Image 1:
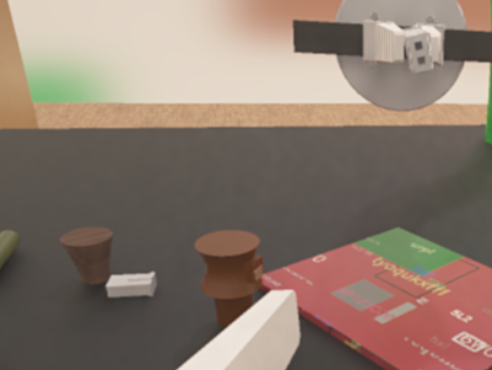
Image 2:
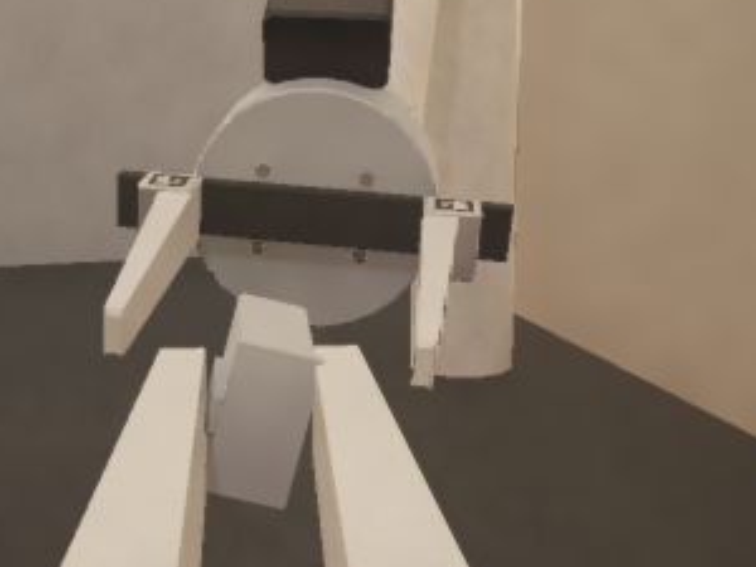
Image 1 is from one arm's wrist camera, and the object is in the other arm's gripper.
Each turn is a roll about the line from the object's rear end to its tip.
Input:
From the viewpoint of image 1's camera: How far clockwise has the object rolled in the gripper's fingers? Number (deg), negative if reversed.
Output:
-15
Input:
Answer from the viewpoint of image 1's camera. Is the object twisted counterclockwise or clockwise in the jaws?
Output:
counterclockwise
